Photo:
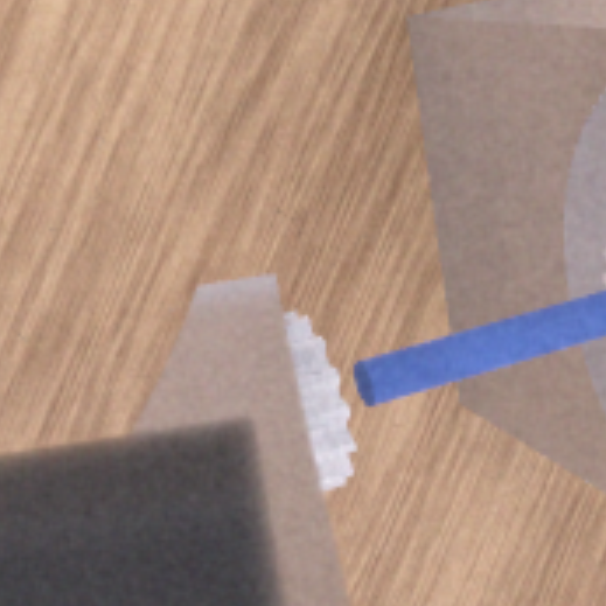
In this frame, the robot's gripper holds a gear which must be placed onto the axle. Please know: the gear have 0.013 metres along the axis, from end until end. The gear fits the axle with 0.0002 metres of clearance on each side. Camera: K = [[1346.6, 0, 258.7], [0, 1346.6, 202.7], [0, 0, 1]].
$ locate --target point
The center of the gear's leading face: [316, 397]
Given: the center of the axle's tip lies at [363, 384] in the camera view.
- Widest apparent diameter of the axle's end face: 47 px
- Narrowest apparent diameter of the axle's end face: 16 px
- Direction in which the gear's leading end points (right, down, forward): [0.93, -0.23, 0.30]
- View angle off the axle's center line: 70.0°
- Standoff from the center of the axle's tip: 6.4 mm
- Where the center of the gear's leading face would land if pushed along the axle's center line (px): [363, 383]
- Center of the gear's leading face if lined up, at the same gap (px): [316, 398]
